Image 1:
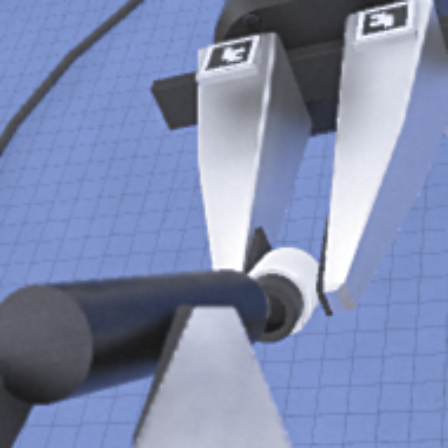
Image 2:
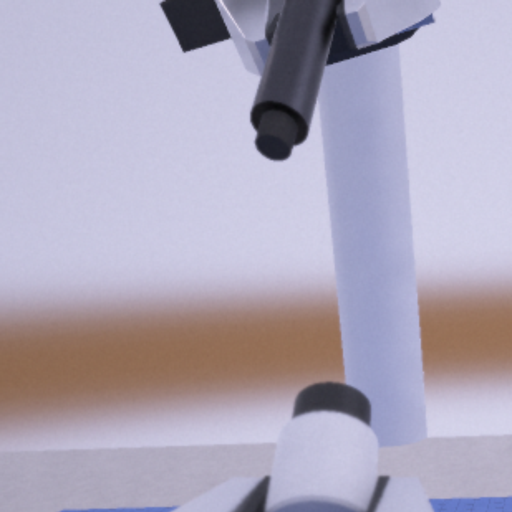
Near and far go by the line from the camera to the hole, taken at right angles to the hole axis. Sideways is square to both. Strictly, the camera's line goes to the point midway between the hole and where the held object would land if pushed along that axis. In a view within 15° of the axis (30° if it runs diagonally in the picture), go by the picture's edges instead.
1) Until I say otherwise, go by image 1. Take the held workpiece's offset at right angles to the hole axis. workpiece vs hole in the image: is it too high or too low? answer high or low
high
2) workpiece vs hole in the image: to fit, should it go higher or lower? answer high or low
low
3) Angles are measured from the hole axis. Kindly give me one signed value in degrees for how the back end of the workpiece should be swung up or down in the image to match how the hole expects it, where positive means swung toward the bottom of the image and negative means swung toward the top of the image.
+13°
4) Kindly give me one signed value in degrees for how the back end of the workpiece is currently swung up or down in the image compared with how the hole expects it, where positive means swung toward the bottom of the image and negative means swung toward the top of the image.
-13°
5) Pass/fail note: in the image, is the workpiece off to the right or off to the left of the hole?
Off to the right
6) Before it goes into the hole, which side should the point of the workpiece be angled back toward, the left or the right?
It should be angled back toward the left.
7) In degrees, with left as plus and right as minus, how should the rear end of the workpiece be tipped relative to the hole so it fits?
-10°
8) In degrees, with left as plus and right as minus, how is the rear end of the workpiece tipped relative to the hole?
+10°
